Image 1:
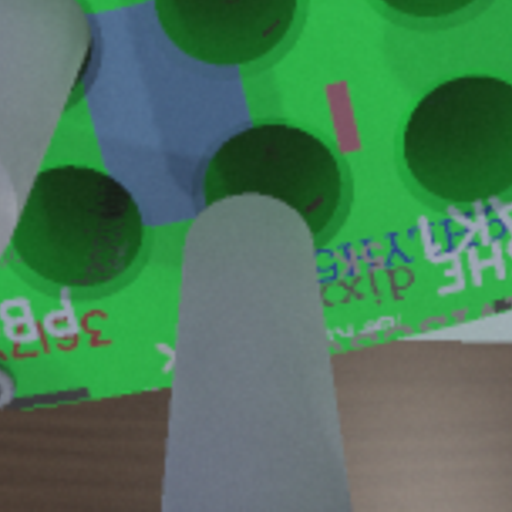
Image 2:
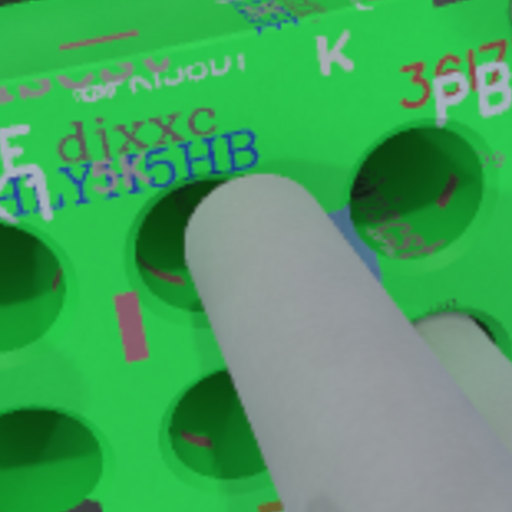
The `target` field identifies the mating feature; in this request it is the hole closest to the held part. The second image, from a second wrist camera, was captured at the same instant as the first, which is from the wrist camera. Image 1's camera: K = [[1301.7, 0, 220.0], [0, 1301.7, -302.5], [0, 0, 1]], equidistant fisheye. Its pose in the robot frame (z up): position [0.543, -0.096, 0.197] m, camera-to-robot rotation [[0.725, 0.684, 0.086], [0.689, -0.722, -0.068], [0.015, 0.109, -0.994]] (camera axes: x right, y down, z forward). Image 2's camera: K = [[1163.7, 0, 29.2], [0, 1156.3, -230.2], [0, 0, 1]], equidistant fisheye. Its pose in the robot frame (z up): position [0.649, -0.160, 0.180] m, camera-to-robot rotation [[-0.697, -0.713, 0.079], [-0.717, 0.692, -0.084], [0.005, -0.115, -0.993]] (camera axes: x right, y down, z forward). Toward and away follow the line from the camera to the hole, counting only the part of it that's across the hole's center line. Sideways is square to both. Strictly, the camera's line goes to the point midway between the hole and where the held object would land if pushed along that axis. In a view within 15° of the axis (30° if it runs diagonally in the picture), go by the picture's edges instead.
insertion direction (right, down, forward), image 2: [-0.03, 0.01, 1.00]
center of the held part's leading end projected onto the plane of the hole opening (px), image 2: (240, 214)
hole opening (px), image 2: (211, 251)
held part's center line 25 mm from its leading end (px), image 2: (309, 336)
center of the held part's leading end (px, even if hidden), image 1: (248, 249)
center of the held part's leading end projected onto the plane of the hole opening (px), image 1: (248, 226)
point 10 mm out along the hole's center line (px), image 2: (227, 286)
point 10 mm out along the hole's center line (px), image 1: (275, 222)
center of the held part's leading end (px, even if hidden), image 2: (253, 236)
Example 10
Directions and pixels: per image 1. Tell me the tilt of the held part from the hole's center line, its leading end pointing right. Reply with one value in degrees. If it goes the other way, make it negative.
0.0
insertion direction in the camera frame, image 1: [0.01, -0.01, 1.00]
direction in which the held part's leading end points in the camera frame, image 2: [-0.03, 0.01, 1.00]
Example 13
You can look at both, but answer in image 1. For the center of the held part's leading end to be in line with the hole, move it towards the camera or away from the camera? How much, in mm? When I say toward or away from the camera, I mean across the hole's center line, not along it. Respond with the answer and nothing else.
4.6 mm towards
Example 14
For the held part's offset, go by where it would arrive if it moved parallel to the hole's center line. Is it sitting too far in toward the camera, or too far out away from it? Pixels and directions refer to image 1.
Too far out away from it
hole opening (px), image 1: (272, 192)
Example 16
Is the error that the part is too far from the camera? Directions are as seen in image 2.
No
